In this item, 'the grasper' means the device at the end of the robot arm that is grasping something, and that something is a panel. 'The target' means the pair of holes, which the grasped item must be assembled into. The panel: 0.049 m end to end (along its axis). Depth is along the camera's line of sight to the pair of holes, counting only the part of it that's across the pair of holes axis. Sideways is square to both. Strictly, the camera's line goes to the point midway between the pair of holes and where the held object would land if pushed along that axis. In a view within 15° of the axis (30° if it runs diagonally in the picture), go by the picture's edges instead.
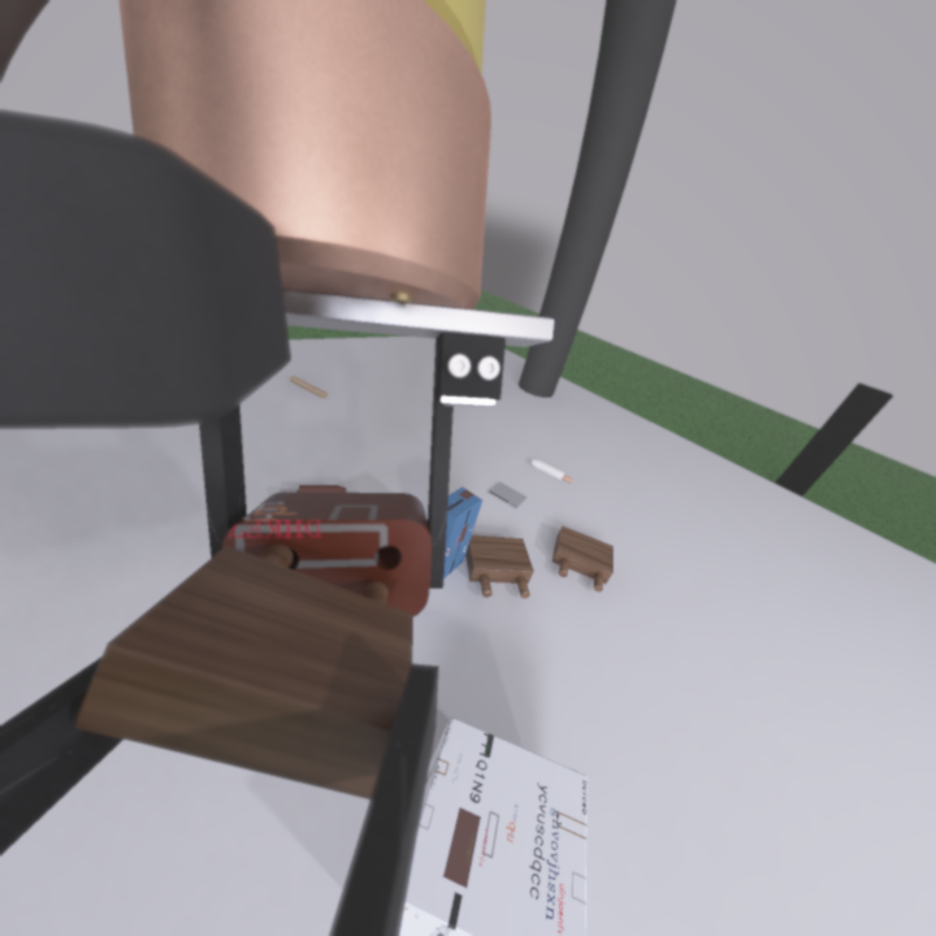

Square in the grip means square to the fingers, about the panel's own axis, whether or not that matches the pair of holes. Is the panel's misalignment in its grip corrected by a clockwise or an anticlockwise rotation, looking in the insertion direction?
Anticlockwise

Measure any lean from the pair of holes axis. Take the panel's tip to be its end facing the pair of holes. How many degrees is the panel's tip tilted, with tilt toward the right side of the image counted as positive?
3°

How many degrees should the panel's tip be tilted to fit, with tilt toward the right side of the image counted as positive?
-3°

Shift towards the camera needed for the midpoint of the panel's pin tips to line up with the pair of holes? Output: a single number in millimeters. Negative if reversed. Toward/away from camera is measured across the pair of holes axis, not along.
5

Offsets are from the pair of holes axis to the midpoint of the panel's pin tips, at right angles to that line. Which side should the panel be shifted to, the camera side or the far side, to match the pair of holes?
The camera side, 5 mm.

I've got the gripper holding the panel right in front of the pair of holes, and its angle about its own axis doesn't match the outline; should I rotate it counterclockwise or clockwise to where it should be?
Rotate it 24° counterclockwise.

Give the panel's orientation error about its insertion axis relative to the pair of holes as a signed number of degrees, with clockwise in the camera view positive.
24°

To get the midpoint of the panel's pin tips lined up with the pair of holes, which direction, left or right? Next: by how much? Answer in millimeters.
right, 1 mm

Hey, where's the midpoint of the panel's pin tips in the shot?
(329, 574)

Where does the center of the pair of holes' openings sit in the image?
(337, 559)

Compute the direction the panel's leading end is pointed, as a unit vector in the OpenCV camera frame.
[-0.14, -0.20, 0.97]

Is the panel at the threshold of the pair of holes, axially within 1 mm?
yes

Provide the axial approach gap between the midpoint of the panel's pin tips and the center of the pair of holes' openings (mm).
1 mm

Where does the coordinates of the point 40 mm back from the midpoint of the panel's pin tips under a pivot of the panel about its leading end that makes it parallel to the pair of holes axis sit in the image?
(288, 683)

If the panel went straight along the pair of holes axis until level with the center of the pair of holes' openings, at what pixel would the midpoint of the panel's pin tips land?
(329, 572)
